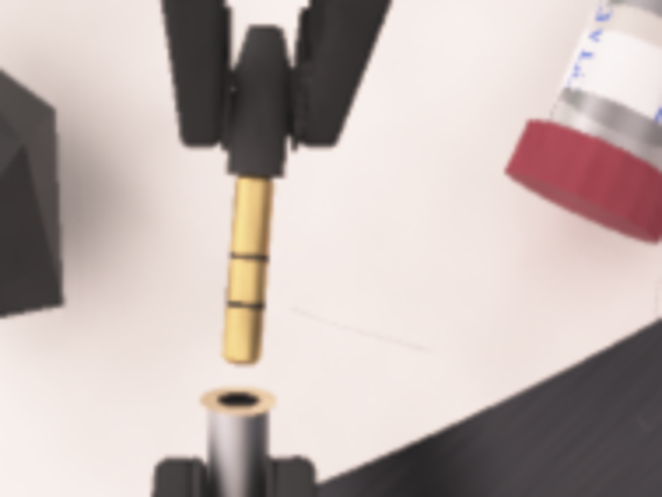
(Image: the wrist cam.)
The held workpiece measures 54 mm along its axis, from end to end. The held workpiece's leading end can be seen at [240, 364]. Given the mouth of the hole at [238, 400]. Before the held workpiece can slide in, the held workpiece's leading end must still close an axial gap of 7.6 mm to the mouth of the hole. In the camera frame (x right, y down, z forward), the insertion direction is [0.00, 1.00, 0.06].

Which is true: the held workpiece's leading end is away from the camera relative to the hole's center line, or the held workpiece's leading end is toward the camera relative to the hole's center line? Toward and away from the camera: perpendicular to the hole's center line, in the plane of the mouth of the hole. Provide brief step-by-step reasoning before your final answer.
Leading end at [240, 364], hole at [238, 400]
Gap along the axis ≈ 7.6 mm
Pushed straight in, it lands at [240, 408]
Its miss has a component of 7.9 px toward the camera
Scale that way ≈ 2.38 px/mm
Offset = 7.9 / 2.38 = 3.3 mm
So: toward
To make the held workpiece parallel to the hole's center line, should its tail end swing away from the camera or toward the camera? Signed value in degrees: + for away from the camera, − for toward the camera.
-14
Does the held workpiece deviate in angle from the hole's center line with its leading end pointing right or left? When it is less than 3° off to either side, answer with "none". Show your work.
Leading end at [240, 364]
50 mm back along its center line: [264, 52]
If it were straight, that would be at [243, 43]
The difference has a component of 21.9 px right
At about 6.43 px/mm, that's 21.9 / 6.43 = 3.4 mm
Its tail end leans asin(3.4 / 50) = 4° that way, so its leading end points left
So: left
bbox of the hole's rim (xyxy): [217, 392, 260, 408]
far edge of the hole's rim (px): [238, 392]
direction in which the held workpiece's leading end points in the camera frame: [-0.08, 0.98, -0.19]
